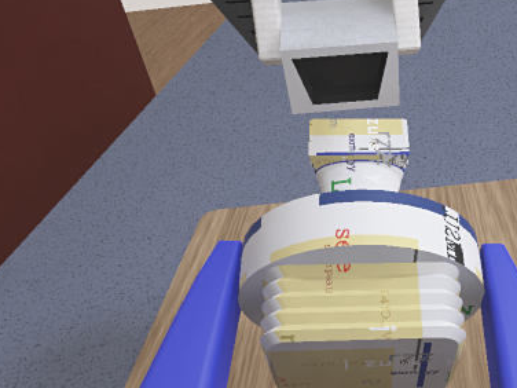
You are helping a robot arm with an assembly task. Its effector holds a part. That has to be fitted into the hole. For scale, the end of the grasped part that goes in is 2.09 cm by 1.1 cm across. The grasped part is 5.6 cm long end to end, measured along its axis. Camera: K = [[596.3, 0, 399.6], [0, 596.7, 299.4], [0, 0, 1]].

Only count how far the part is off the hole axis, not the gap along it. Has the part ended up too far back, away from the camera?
No
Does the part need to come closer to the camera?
No.
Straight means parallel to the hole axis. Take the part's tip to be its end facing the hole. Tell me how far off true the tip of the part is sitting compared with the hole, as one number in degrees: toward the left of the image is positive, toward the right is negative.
-3°
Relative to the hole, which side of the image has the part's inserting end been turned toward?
Right
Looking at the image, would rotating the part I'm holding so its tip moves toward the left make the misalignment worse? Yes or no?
No
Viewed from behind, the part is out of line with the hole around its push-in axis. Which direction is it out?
Clockwise
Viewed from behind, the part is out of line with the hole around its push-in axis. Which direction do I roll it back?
Counterclockwise
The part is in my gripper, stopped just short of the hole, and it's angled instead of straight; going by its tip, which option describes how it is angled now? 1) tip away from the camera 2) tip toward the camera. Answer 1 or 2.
2
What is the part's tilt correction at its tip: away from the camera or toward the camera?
The tip needs 8° away from the camera.
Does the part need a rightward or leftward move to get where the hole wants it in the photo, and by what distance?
Leftward, 3 mm
